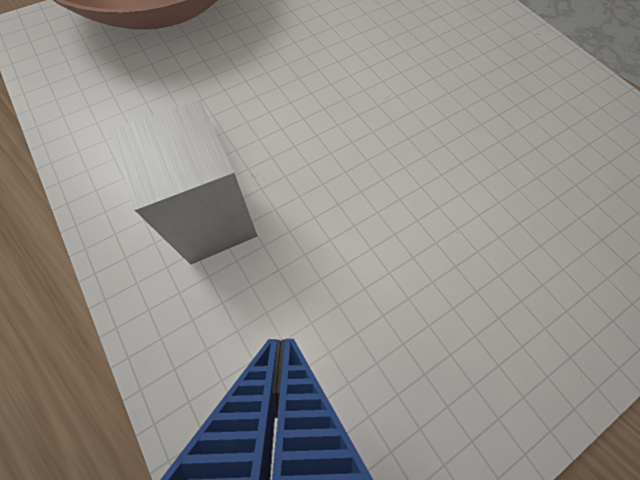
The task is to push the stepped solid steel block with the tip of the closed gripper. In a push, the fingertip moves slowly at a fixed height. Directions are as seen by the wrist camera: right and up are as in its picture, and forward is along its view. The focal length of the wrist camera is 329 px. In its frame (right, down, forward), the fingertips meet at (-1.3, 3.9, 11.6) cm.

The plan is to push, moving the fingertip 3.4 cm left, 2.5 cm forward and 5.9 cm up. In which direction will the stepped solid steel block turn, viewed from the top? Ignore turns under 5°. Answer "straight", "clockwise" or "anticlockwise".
straight
